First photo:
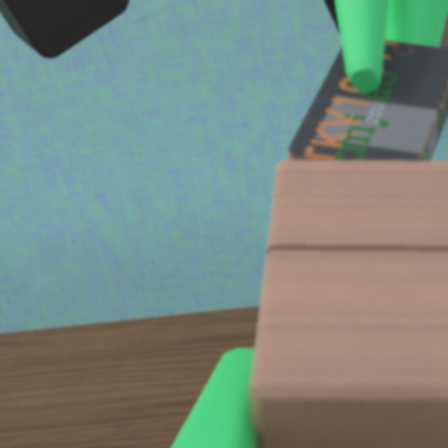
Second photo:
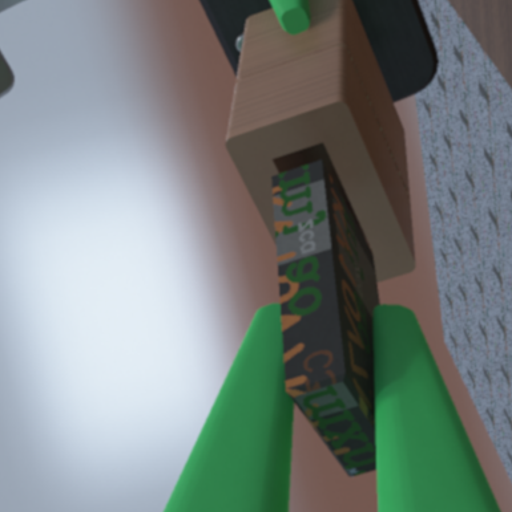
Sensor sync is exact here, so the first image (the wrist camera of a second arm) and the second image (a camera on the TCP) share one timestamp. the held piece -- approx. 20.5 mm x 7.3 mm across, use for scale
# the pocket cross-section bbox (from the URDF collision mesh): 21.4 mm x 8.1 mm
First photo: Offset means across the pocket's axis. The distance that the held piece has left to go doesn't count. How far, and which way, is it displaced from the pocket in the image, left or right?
6.0 mm left

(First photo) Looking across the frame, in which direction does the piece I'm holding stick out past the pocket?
To the left.

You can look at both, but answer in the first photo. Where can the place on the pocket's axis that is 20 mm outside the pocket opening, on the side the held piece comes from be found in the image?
(389, 136)

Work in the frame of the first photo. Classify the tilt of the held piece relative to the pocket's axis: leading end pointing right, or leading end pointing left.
left

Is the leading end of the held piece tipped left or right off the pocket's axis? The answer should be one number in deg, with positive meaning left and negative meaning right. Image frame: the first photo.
13

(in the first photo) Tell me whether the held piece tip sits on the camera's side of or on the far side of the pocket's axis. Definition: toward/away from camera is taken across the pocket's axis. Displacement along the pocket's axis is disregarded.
far side

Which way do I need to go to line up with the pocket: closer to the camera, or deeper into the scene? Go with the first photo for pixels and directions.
Closer to the camera.

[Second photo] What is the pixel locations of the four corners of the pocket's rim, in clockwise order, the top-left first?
(272, 159), (323, 142), (373, 253), (325, 268)

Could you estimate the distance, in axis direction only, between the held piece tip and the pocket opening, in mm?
11.9

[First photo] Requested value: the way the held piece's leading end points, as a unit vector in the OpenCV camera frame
[-0.22, 0.67, -0.70]

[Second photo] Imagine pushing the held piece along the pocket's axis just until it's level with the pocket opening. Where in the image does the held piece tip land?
(325, 170)

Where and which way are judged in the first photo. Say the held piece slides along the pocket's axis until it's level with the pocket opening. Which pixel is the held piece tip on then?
(348, 226)

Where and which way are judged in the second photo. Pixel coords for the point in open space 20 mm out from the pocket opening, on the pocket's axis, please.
(322, 284)

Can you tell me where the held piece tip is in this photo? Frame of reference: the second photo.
(323, 213)

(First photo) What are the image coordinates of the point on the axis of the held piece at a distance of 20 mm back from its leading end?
(381, 110)

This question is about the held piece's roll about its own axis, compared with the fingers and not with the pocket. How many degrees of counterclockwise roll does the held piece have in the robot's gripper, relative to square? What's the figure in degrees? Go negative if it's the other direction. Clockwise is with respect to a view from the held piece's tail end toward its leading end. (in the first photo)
21

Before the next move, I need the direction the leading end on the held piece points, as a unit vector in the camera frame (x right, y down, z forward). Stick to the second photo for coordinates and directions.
[-0.12, -0.74, 0.67]

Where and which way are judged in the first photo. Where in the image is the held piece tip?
(350, 179)

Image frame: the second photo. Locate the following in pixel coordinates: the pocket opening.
(324, 207)

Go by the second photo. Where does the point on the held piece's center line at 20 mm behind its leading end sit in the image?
(335, 322)

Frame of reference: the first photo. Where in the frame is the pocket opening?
(389, 213)
